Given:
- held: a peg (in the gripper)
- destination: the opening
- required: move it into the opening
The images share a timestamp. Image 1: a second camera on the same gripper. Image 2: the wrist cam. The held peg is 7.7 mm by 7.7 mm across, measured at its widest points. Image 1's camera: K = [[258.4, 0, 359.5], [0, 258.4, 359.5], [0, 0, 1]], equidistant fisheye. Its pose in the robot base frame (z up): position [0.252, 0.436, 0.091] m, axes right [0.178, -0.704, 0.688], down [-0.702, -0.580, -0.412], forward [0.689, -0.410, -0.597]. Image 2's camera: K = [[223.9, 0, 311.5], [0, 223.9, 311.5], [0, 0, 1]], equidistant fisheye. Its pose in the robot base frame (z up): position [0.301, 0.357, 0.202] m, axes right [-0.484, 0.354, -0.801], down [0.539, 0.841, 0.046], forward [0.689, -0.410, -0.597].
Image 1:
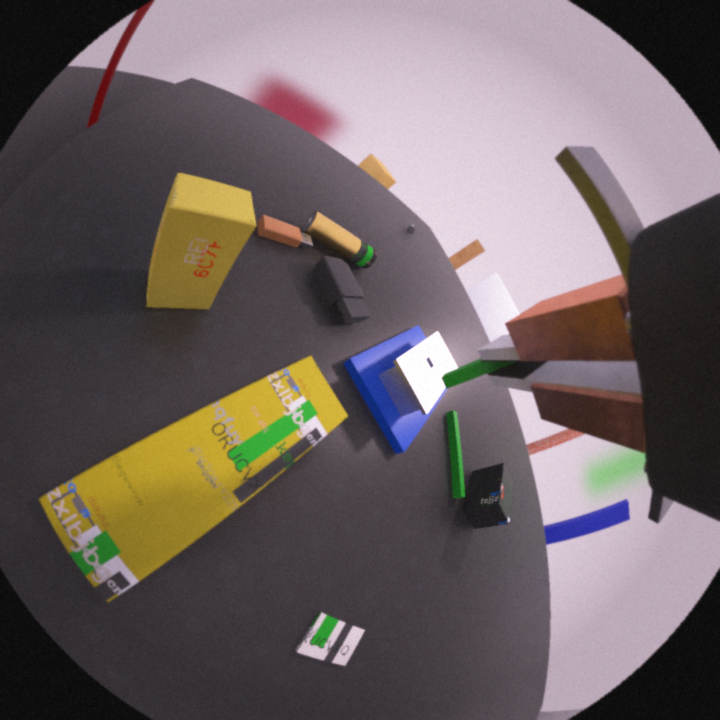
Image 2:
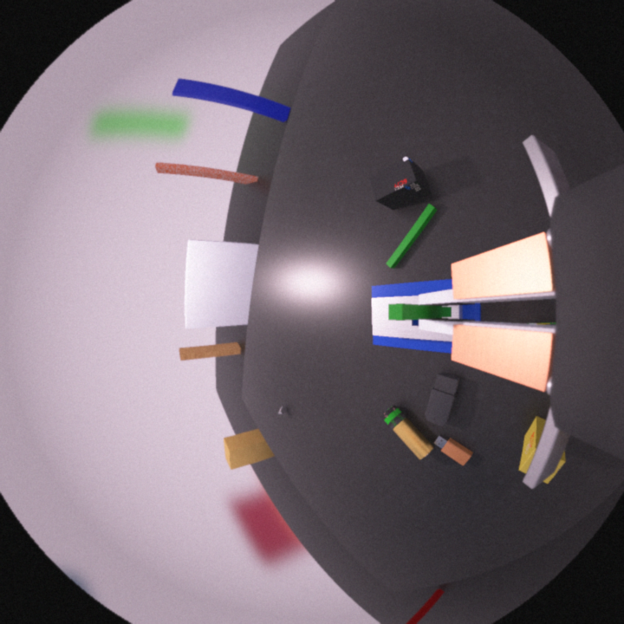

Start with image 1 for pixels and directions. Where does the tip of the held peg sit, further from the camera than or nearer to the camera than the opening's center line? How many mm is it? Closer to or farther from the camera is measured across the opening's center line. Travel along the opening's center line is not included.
Nearer, 35.4 mm
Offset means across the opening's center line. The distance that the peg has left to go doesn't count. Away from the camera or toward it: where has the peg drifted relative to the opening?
Toward it
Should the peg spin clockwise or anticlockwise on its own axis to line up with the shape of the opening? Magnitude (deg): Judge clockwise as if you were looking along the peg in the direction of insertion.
Unclear from this view: somewhere between 17 degrees clockwise and 15 degrees anticlockwise. A closer look or another angle would help.
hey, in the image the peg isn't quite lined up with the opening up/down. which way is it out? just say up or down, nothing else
down
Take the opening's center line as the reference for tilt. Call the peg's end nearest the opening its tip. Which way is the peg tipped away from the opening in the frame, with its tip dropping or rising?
rising
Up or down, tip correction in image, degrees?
Down 3°
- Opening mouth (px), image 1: (430, 362)
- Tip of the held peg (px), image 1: (444, 381)
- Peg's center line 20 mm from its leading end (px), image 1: (474, 369)
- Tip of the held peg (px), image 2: (446, 312)
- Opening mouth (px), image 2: (415, 321)
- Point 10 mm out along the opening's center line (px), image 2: (410, 322)
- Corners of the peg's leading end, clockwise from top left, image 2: (442, 306), (451, 306), (451, 317), (442, 317)
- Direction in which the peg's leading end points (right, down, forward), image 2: [0.78, 0.00, 0.62]
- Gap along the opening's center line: 19.0 mm
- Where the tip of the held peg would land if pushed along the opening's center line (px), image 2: (453, 310)
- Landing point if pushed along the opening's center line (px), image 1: (419, 392)
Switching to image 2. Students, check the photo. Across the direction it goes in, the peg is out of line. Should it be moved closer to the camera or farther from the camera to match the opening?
Farther
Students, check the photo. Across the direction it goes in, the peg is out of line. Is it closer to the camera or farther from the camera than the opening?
Closer
